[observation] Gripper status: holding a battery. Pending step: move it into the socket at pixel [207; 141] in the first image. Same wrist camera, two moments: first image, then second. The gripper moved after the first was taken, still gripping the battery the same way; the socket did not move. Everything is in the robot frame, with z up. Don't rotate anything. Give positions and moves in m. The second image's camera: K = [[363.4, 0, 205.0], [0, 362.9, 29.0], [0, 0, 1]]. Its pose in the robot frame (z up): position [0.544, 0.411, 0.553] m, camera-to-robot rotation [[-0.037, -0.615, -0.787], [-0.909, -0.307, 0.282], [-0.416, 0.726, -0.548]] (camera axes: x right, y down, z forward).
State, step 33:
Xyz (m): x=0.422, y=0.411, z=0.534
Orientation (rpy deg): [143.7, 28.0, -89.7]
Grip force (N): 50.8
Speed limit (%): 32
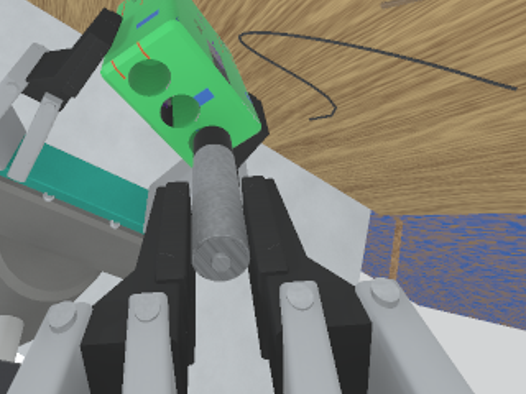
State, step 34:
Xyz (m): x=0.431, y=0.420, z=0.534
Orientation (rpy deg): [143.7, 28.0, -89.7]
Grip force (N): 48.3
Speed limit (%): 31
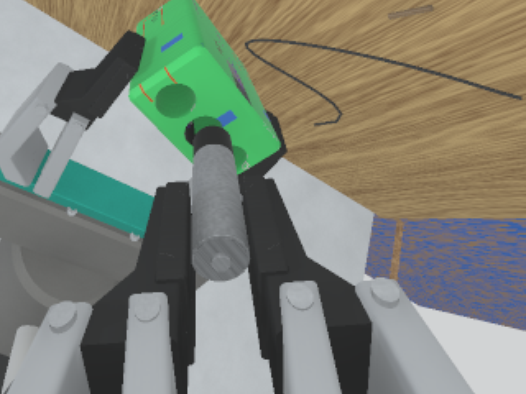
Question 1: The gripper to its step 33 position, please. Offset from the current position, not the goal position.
x=-0.009, y=-0.009, z=0.000
